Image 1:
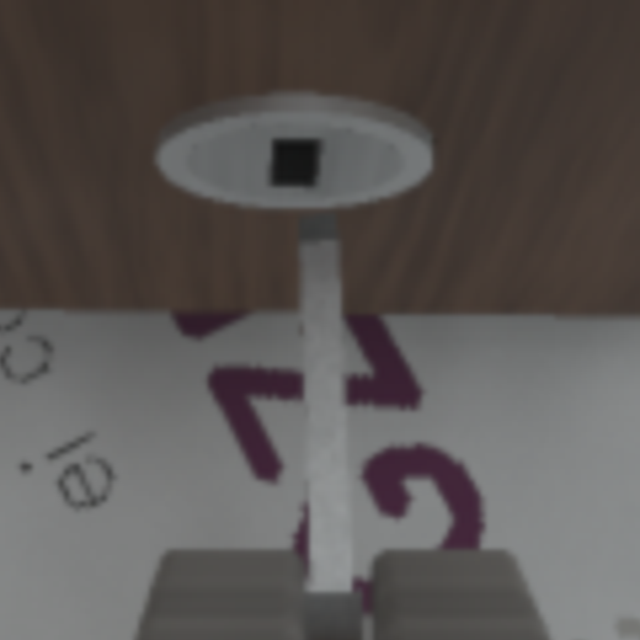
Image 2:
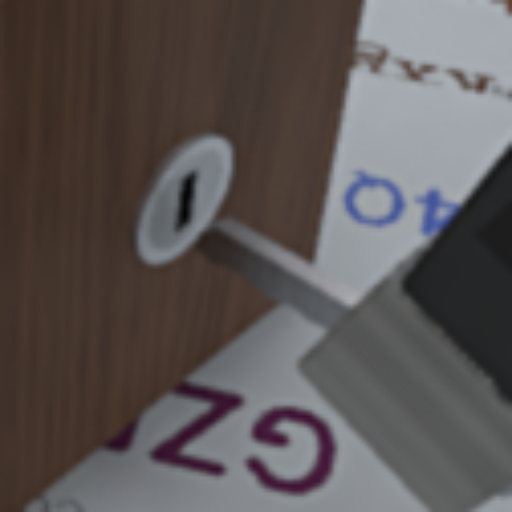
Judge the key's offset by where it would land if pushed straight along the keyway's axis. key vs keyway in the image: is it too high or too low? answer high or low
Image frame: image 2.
low
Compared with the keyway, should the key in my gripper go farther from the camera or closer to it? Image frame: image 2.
It should go closer to the camera.
